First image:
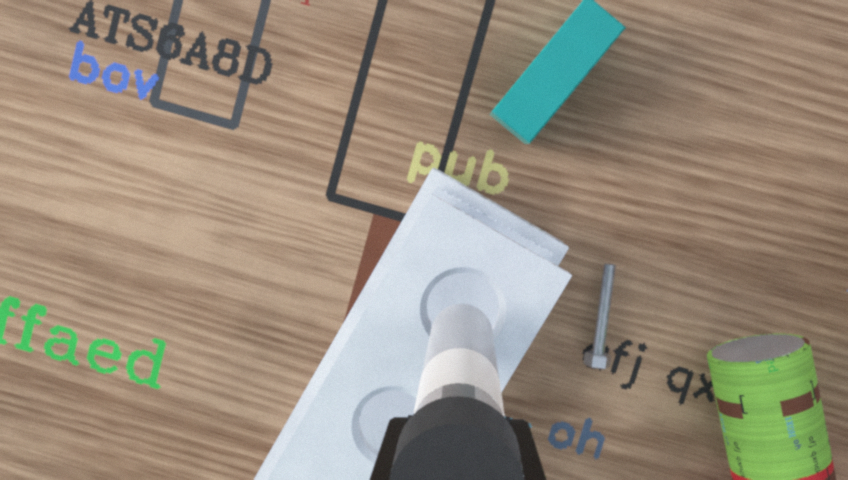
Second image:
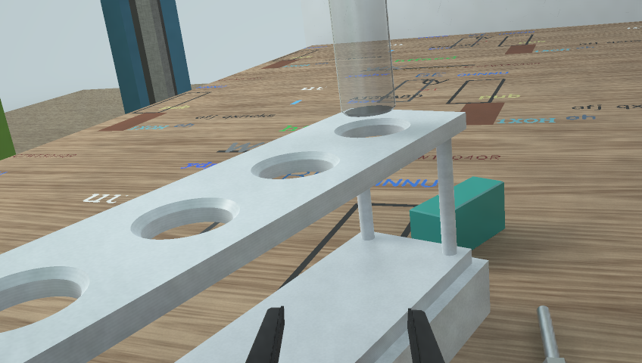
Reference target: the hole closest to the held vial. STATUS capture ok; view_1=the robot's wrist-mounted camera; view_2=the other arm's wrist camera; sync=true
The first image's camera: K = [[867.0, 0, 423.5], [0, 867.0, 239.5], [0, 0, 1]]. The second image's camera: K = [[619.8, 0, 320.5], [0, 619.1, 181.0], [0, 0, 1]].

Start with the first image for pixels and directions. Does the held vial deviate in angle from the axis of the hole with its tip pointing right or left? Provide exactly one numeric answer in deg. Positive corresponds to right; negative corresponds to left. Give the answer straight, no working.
0
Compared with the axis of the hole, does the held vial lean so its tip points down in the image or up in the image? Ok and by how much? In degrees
0 degrees
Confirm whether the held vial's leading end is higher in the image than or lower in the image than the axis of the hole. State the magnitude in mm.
lower, 5.1 mm
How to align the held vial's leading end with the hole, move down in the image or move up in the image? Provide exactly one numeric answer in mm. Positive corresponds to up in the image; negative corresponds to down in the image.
5.1
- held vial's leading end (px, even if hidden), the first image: [461, 333]
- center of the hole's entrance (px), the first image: [463, 309]
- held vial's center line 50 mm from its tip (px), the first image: [460, 383]
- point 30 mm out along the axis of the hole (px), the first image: [463, 333]
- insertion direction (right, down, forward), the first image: [0.04, -0.10, 0.99]
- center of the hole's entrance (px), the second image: [372, 127]
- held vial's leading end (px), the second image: [368, 110]
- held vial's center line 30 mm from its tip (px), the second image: [358, 7]
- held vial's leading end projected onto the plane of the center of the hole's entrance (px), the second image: [370, 131]
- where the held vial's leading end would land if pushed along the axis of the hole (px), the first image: [461, 328]
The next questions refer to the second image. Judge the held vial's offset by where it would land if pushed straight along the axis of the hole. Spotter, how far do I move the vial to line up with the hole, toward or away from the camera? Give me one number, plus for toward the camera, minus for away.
-5.1 mm
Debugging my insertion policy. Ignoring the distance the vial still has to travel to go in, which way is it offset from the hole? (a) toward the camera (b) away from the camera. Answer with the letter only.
a
